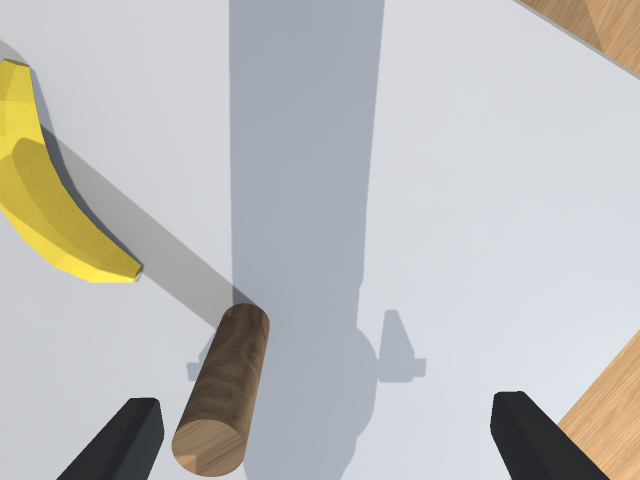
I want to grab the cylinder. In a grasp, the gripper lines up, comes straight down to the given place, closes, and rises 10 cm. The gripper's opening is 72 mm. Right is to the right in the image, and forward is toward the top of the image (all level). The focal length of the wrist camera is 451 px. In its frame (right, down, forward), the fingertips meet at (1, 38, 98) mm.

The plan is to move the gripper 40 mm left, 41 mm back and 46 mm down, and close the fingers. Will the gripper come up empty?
Yes
